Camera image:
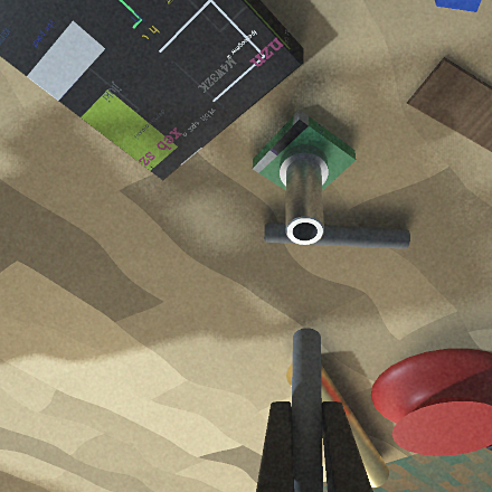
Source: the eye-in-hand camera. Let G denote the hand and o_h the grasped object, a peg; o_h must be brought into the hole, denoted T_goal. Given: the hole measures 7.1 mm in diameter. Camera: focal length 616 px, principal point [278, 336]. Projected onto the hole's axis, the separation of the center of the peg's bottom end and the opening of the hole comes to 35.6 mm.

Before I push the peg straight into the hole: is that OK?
No. Swing the peg's back end 3.2 degrees farther from the camera, pivoting on its tip. Shift the peg 0.6 mm closer to the camera. Then slide it straight in.
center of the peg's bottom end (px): [306, 335]
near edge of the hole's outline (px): [304, 222]
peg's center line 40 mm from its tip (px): [306, 485]
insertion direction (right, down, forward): [0.01, -0.80, 0.60]
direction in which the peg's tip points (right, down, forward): [0.03, -0.77, 0.64]
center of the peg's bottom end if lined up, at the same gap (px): [306, 333]
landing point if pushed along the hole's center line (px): [304, 233]
